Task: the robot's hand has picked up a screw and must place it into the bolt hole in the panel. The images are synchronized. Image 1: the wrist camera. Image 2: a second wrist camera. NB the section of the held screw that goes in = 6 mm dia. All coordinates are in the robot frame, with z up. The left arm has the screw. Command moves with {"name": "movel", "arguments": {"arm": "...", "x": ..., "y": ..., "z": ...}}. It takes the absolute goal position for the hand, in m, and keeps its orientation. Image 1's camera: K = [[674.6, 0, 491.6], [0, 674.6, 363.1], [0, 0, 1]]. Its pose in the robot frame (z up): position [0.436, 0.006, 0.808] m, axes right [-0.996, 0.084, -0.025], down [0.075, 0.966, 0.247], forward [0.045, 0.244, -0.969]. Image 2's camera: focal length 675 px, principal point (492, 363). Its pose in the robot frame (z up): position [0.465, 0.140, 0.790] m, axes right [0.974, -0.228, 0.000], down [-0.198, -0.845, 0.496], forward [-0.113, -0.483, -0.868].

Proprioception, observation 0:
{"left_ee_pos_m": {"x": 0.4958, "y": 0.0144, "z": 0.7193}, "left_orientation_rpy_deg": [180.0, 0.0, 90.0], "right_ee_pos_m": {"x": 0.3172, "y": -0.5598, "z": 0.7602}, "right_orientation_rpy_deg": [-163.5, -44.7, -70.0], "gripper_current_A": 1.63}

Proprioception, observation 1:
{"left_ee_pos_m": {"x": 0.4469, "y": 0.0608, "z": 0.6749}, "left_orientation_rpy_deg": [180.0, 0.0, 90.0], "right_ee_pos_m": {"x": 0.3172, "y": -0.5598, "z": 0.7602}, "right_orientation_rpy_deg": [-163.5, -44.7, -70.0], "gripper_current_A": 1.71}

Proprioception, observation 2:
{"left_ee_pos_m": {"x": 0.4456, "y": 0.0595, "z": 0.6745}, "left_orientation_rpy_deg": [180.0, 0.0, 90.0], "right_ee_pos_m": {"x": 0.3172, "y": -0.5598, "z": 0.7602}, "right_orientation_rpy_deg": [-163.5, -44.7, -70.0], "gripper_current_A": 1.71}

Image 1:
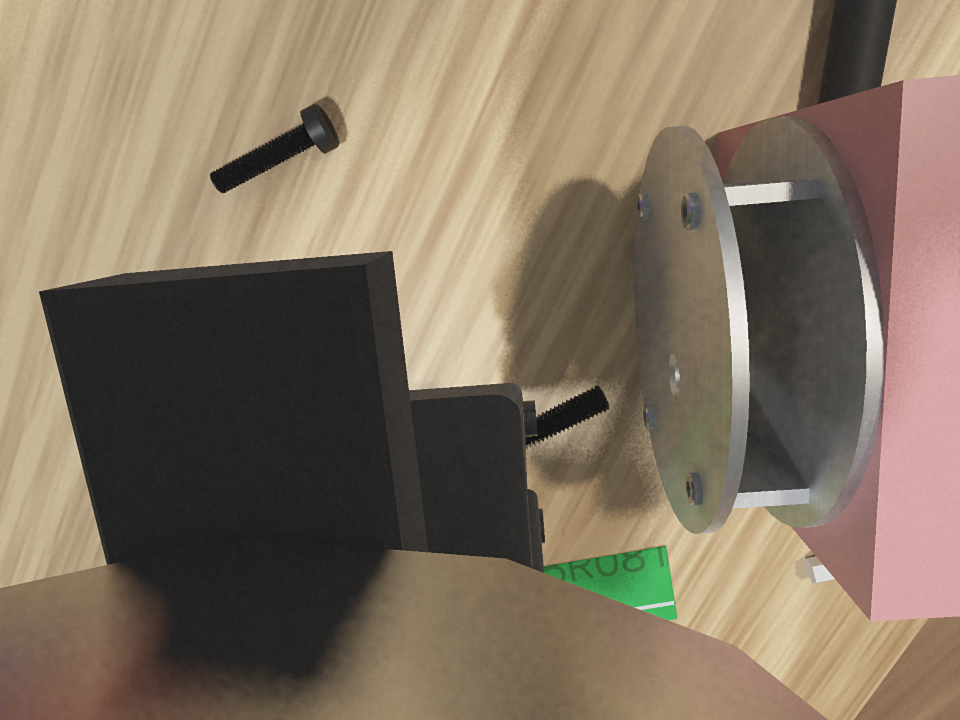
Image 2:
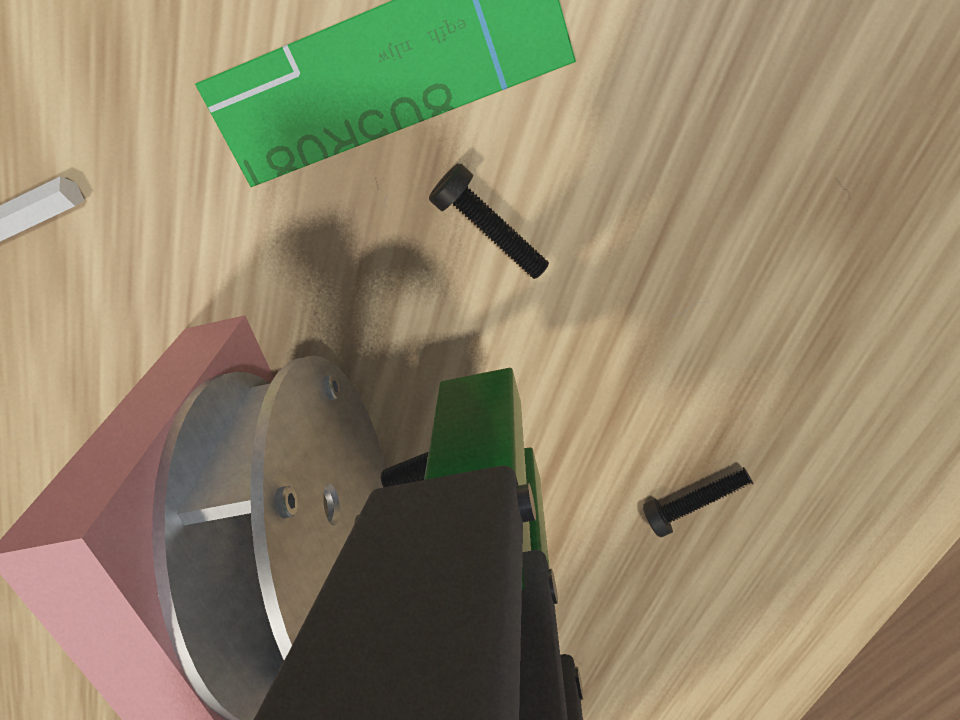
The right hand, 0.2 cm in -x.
{"name": "movel", "arguments": {"arm": "right", "x": 0.3152, "y": -0.5598, "z": 0.7602}}
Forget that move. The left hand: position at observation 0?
{"x": 0.4958, "y": 0.0144, "z": 0.7193}
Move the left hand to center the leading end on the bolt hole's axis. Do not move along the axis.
{"name": "movel", "arguments": {"arm": "left", "x": 0.4456, "y": 0.0560, "z": 0.6746}}
